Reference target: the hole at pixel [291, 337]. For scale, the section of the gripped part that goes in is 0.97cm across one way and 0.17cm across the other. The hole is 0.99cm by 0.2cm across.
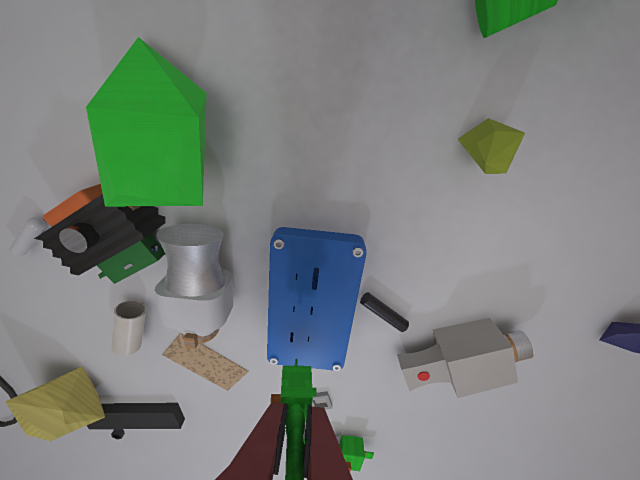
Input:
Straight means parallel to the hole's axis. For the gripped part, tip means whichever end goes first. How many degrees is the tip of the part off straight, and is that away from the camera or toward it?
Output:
2°, toward the camera
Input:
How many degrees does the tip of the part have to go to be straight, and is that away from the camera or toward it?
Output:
2°, away from the camera
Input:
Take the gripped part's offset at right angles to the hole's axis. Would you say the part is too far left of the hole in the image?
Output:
No
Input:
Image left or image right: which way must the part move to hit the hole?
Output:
Image left
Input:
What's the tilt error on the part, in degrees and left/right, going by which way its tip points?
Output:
5° left
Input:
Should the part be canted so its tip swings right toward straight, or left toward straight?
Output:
Right
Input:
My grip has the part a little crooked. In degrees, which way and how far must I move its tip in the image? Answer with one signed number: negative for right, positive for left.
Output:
-5°
